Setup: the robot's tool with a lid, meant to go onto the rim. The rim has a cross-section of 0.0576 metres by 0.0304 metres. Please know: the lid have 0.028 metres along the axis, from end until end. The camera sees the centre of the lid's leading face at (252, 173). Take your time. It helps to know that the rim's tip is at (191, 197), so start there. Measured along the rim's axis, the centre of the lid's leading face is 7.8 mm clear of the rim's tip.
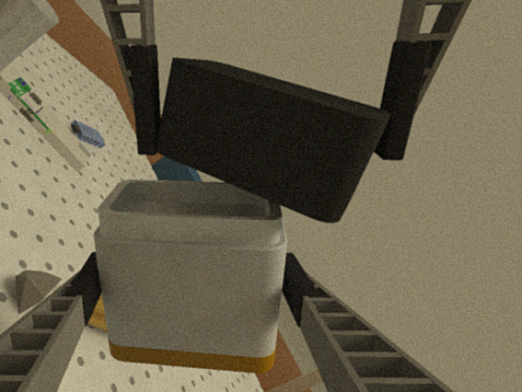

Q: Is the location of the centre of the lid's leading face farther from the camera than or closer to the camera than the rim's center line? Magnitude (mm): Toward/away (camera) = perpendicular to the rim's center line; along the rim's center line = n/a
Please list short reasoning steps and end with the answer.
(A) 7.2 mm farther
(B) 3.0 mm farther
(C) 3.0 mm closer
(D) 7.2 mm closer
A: Leading end at (252, 173), rim at (191, 197)
Gap along the axis ≈ 7.8 mm
Pushed straight on, it lands at (251, 195)
Its miss has a component of 3.5 px farther from the camera
Scale that way ≈ 1.15 px/mm
Offset = 3.5 / 1.15 = 3.0 mm
So: B
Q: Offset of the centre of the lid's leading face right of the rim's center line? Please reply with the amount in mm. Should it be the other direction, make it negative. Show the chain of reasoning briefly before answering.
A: Leading end at (252, 173), rim at (191, 197)
Gap along the axis ≈ 7.8 mm
Pushed straight on, it lands at (251, 195)
Its miss has a component of 59.8 px right
Scale that way ≈ 2.97 px/mm
Offset = 59.8 / 2.97 = 20.1 mm
So: 20.1
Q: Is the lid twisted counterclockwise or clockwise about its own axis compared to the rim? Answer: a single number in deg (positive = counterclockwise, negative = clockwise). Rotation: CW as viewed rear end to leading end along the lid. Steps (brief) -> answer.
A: Across its leading end, its midline runs from (175, 142) to (345, 210)
Matched to the rim, that would run from (162, 149) to (343, 196)
So it's rolled about 23° clockwise
So: -23
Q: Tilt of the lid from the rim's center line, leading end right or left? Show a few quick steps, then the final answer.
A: Leading end at (252, 173)
20 mm back along its center line: (272, 112)
If it were straight, that would be at (256, 110)
The difference has a component of 15.6 px right
At about 3.32 px/mm, that's 15.6 / 3.32 = 4.7 mm
Its rear end leans asin(4.7 / 20) = 14° that way, so its leading end points left
So: Left
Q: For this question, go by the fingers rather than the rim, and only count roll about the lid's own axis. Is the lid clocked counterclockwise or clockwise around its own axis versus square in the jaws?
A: Clockwise
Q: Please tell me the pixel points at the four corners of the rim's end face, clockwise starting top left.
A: (121, 179), (275, 183), (283, 221), (93, 213)
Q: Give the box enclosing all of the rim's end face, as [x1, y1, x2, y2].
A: [93, 179, 283, 221]
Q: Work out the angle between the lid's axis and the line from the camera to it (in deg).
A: 72
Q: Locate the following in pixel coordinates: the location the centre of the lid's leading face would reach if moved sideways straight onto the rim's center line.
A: (191, 175)
